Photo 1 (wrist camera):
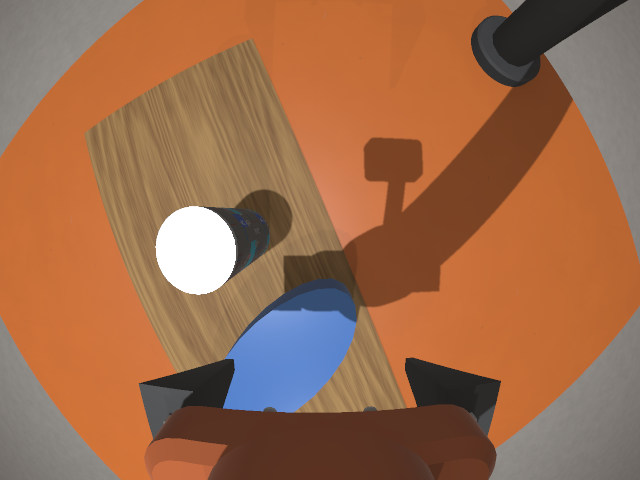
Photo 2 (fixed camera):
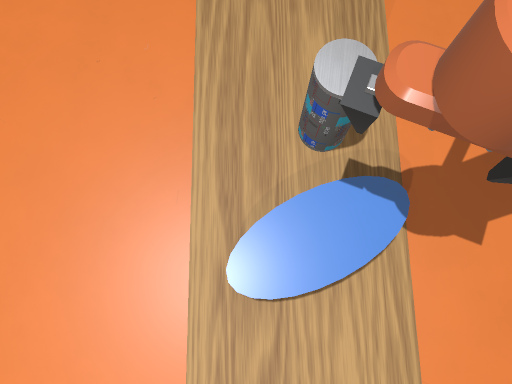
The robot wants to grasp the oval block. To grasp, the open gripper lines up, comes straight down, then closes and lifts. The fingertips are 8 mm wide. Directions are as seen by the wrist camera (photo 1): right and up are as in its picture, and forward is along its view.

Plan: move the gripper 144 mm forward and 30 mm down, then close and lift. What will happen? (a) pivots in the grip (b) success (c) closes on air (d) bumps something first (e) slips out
d
